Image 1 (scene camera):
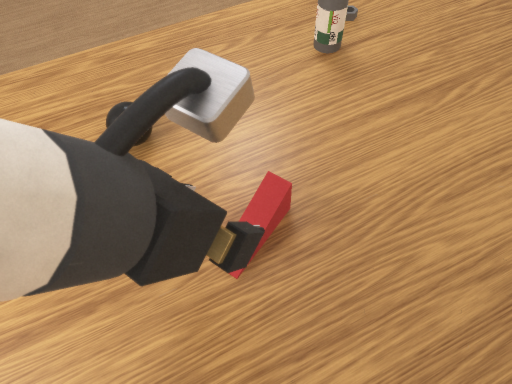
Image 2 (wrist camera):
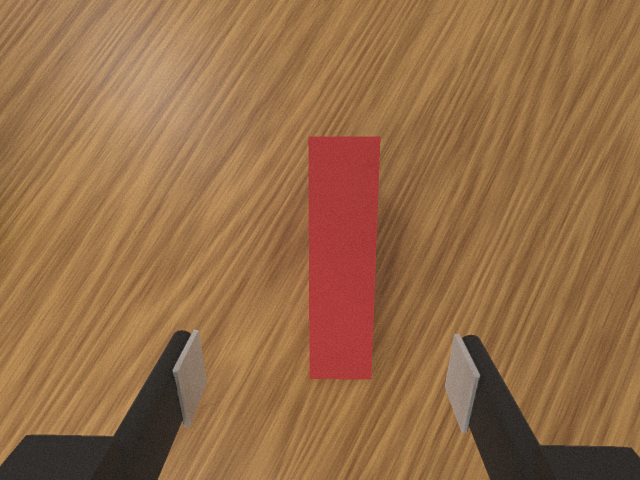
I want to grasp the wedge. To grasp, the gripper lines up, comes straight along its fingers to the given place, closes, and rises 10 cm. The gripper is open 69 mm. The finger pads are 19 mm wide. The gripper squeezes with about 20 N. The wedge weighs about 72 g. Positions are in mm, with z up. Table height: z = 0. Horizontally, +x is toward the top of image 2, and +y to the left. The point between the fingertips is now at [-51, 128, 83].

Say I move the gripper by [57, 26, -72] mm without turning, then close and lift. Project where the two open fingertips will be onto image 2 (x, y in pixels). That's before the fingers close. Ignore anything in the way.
[203, 222] and [342, 223]

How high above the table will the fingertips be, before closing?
11 mm

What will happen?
A finger hits the wedge on the way in.

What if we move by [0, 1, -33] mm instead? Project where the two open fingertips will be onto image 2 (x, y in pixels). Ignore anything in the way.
[228, 347] and [416, 350]

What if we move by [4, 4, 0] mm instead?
[189, 340] and [432, 344]

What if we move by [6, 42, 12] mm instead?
[27, 335] and [295, 339]

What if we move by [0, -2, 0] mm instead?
[210, 356] and [456, 360]
